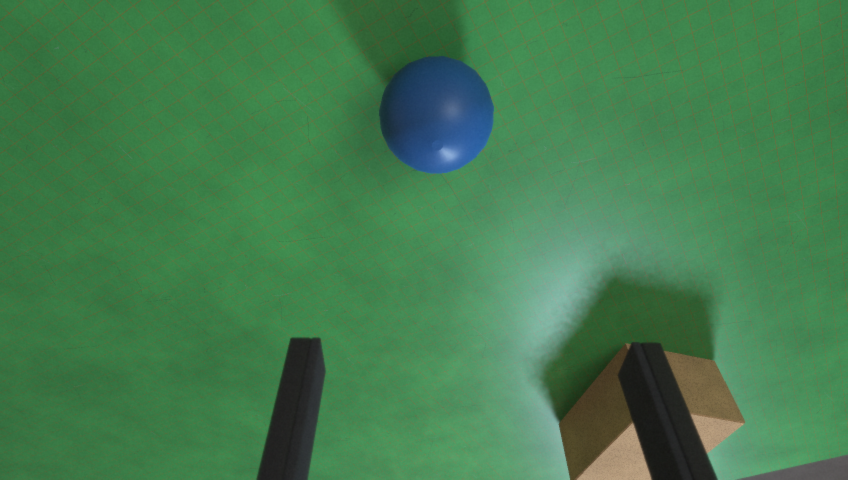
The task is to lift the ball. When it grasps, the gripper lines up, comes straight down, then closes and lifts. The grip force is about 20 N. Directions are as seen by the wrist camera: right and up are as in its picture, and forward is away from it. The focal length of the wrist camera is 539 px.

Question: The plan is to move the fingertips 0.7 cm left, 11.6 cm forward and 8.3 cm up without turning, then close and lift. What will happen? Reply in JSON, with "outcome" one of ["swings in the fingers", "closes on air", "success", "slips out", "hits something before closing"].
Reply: {"outcome": "success"}

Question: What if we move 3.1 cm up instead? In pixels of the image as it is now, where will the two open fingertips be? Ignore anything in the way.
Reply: [323, 227] and [623, 233]

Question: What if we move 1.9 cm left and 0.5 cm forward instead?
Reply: [253, 349] and [543, 353]

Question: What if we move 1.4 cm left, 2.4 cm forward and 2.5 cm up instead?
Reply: [290, 252] and [545, 256]

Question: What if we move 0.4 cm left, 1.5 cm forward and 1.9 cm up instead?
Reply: [318, 274] and [587, 278]

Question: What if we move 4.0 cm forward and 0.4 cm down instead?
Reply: [346, 340] and [578, 344]

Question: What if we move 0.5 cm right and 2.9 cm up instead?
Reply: [343, 238] and [643, 243]
